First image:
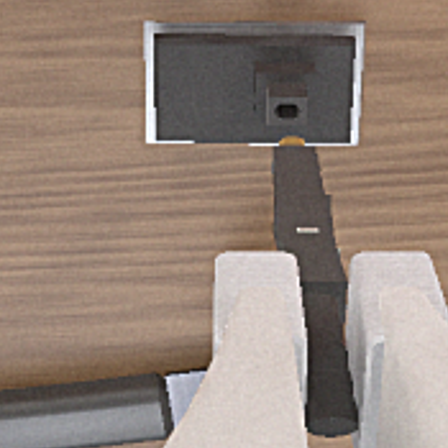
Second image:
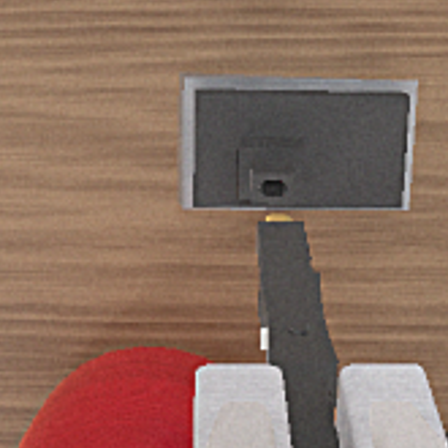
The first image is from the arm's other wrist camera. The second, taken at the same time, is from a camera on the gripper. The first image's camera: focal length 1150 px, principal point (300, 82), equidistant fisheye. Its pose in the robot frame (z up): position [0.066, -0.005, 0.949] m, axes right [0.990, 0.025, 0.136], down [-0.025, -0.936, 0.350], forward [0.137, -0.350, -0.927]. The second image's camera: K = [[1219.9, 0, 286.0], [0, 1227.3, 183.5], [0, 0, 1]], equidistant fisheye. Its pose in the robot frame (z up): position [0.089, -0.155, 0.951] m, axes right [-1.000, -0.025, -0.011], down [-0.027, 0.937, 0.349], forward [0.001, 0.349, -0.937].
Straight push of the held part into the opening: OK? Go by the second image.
Yes. It's lined up and straight, so push it straight in.

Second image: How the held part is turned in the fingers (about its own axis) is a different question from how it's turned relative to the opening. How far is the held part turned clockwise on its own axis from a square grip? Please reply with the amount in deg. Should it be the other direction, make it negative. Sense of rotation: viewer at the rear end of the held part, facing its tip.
0.0
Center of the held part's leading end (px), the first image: (291, 144)
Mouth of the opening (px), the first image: (287, 111)
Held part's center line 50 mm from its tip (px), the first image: (313, 298)
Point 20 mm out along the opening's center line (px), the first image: (293, 157)
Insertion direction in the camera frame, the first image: [-0.06, -0.35, 0.93]
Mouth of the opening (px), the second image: (273, 188)
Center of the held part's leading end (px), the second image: (278, 222)
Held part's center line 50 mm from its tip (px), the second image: (301, 381)
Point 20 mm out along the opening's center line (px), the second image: (280, 235)
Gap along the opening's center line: 14.7 mm
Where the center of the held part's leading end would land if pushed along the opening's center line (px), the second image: (273, 188)
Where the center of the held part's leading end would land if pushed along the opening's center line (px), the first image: (287, 111)

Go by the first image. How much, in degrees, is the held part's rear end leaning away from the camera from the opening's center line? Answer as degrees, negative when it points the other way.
0.0
